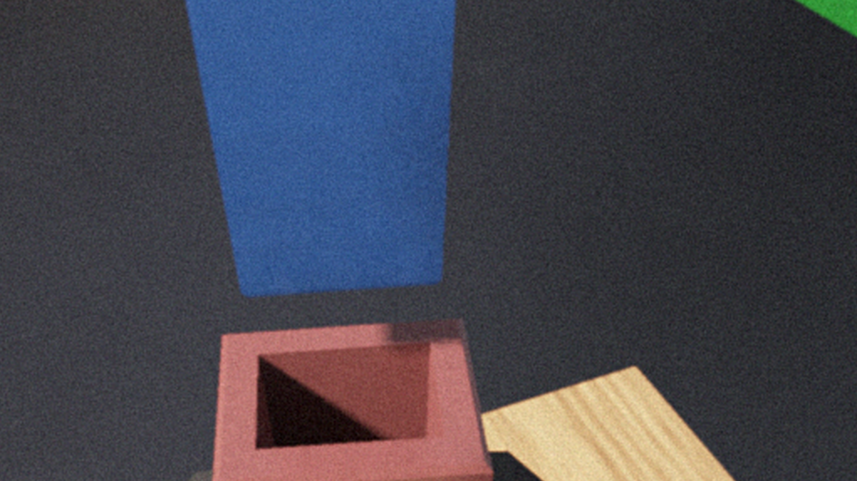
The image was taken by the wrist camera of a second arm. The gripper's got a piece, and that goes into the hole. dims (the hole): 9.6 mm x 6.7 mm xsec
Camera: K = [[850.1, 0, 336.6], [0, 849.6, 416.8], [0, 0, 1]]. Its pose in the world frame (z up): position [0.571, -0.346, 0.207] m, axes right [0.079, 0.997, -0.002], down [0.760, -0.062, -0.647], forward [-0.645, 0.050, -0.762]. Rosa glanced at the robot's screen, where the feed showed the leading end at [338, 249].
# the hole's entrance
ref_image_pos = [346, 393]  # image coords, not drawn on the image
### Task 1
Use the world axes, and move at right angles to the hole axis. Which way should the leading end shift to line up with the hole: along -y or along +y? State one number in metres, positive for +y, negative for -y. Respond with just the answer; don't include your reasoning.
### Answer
-0.0002
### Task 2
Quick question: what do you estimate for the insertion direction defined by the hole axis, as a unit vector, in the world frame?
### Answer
[0.00, 0.05, -1.00]
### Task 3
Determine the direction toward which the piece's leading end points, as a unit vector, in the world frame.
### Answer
[0.00, 0.05, -1.00]
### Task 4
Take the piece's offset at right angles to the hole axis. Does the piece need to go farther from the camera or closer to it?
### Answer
Closer to the camera, by 2.7 mm.
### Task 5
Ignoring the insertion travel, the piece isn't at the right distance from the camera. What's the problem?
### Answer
It's too far from the camera.
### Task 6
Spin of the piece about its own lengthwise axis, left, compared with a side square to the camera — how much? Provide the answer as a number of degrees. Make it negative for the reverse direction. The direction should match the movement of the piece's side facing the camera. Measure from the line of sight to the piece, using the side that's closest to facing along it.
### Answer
0.1
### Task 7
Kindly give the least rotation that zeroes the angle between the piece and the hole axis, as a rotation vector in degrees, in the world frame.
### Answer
[0, 0, 0]
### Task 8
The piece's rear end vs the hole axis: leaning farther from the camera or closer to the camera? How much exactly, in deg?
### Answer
0.0 deg
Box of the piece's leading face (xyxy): [247, 205, 435, 297]
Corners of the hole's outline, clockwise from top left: [257, 354], [430, 342], [445, 437], [255, 449]
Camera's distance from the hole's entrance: 4.5 cm
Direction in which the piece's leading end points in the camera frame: [0.06, 0.64, 0.76]
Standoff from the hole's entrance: 0.0074 m
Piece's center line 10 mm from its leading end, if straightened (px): [324, 47]
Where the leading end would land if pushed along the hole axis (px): [346, 356]
